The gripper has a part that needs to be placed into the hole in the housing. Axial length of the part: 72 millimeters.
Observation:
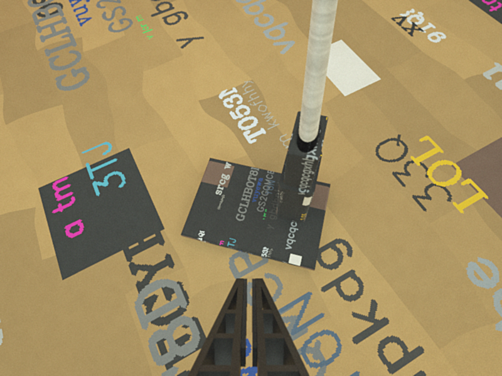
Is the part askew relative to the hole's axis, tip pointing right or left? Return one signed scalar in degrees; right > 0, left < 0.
4
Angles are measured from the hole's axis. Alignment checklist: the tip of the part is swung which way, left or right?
right
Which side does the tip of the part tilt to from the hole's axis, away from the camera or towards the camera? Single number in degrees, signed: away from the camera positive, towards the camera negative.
-21
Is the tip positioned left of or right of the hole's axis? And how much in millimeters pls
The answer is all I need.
0.2 mm left
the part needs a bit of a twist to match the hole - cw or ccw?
cw
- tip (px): (308, 130)
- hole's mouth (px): (308, 133)
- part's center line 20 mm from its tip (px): (314, 79)
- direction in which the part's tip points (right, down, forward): [0.01, 0.74, 0.68]
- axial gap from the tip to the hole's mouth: 4.4 mm
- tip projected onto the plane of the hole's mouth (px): (307, 137)
